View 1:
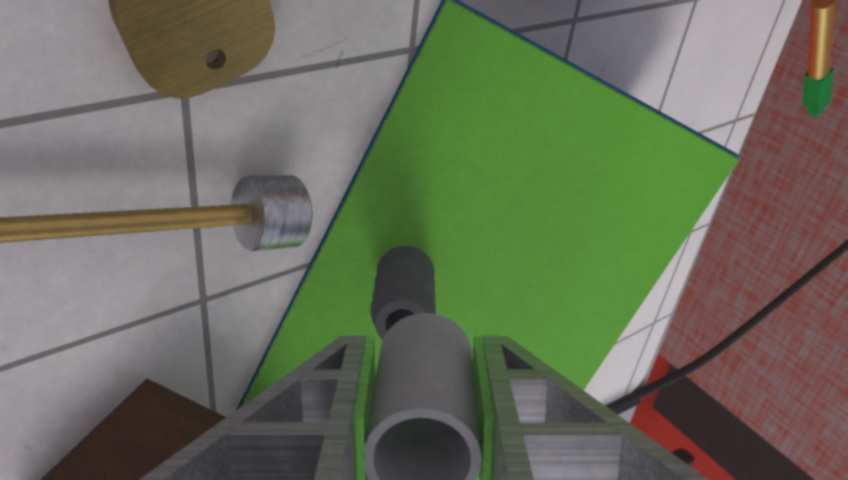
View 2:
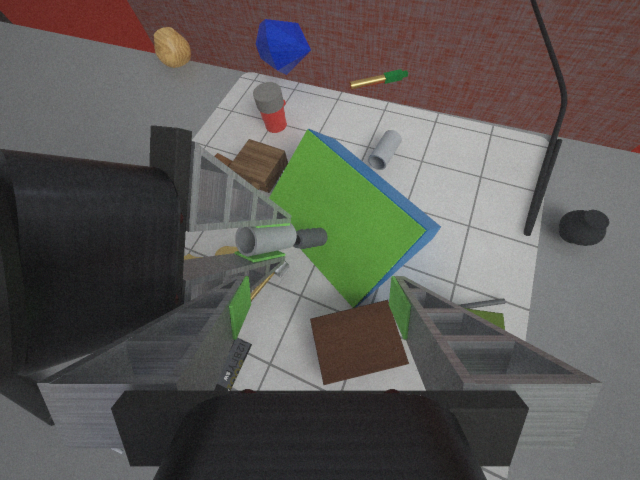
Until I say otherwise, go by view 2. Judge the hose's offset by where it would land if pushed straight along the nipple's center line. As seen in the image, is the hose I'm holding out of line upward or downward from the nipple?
upward
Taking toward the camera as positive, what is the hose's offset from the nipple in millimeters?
2.2 mm
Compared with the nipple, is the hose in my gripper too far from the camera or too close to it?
It's too close to the camera.
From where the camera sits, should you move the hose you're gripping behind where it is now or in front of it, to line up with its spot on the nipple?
Behind
